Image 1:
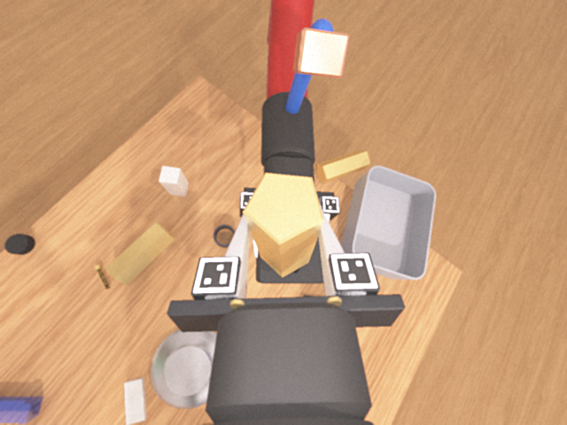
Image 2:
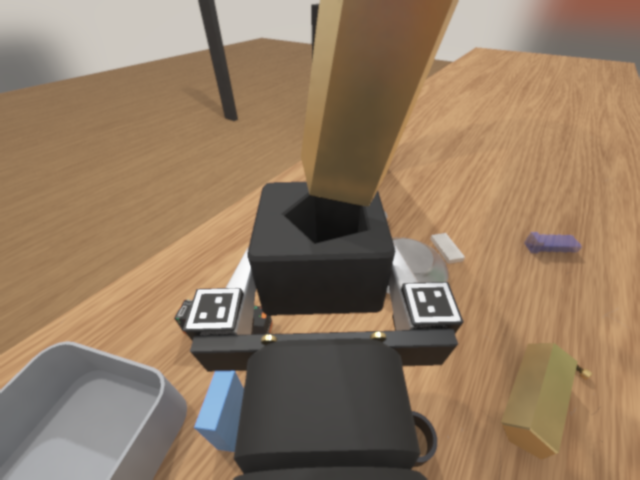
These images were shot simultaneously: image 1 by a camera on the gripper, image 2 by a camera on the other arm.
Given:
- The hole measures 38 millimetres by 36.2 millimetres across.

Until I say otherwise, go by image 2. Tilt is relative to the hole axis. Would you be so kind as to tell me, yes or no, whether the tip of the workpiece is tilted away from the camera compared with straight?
Yes
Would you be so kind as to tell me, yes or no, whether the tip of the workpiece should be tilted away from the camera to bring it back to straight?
No
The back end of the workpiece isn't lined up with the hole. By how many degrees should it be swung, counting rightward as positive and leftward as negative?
-11°
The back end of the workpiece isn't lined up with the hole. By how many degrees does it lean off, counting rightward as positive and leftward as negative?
+11°
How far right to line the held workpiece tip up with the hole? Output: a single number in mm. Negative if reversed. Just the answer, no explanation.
-5.6
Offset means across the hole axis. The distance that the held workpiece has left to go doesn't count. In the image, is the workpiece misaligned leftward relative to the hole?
No
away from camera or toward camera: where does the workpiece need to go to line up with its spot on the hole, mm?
toward camera, 4.5 mm
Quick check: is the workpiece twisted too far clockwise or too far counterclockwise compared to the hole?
clockwise
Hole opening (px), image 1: [289, 249]
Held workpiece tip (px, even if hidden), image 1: [285, 252]
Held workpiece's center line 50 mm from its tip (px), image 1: [285, 232]
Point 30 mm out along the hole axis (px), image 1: [296, 245]
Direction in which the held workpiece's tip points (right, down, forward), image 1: [0.01, 0.39, 0.92]
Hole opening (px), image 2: [328, 212]
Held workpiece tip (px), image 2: [341, 176]
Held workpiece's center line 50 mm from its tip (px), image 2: [378, 40]
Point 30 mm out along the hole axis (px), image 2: [328, 149]
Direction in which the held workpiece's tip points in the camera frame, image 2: [-0.15, 0.61, 0.78]
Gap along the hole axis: 15.6 mm
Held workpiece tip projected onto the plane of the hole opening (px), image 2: [340, 206]
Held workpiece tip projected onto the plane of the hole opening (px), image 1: [282, 254]
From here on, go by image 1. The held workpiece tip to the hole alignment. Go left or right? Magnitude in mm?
Right, 5.9 mm
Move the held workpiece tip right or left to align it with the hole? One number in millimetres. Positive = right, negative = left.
5.9
